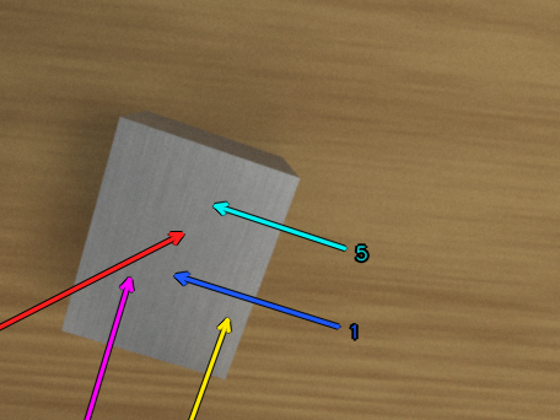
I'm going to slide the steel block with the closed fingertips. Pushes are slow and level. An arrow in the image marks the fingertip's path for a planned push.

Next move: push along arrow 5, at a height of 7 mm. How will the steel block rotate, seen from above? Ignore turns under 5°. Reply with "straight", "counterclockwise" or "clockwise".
counterclockwise
